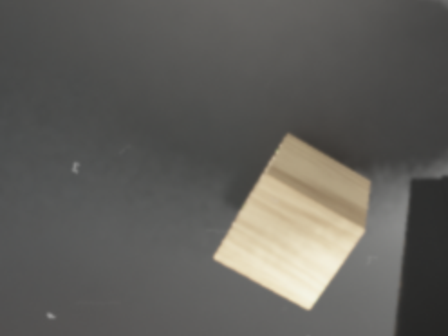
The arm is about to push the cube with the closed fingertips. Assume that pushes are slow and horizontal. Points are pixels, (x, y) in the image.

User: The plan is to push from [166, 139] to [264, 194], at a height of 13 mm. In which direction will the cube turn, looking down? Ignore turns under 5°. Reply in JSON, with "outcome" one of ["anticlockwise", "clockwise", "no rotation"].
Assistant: {"outcome": "no rotation"}
